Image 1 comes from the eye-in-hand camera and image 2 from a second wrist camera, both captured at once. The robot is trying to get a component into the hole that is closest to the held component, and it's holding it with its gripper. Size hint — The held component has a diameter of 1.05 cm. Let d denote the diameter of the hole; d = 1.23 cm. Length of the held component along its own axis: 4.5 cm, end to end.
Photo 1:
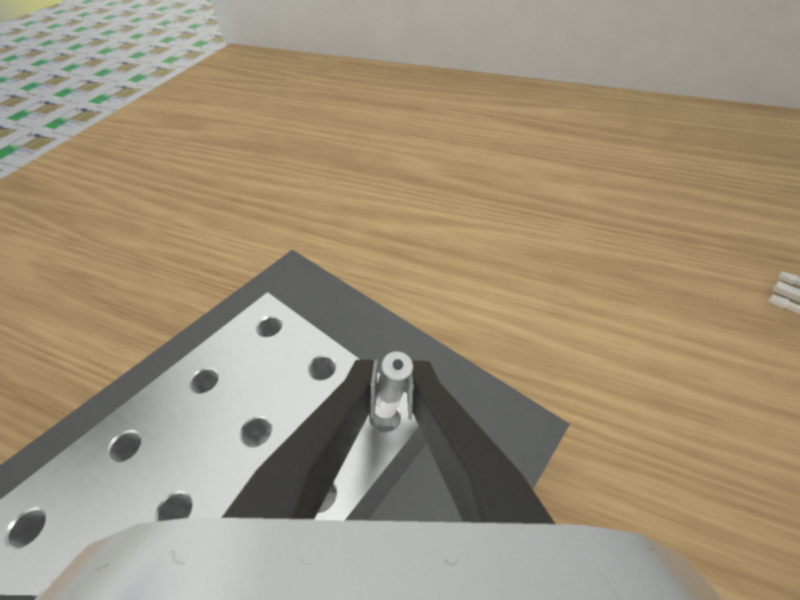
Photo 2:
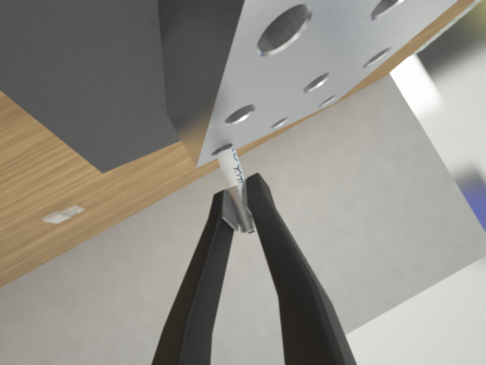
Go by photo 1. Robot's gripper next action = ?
Swing the component's back end 8° left and 8° farther from the camera, pivoting on its leading end. Move the component 0.7 mm left and 4.3 mm closer to the camera. Then guide it straight in.
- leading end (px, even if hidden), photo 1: (385, 406)
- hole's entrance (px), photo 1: (385, 416)
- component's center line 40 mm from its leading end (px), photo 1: (396, 369)
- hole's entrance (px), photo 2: (221, 150)
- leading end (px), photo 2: (225, 151)
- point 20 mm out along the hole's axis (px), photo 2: (240, 183)
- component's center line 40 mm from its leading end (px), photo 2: (248, 222)
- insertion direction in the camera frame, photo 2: [-0.48, -0.87, 0.05]
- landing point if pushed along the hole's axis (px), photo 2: (224, 150)
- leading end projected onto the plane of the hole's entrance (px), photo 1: (385, 407)

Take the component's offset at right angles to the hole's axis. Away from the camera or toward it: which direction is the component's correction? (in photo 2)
Toward the camera.

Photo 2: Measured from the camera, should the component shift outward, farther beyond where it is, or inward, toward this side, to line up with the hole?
Inward
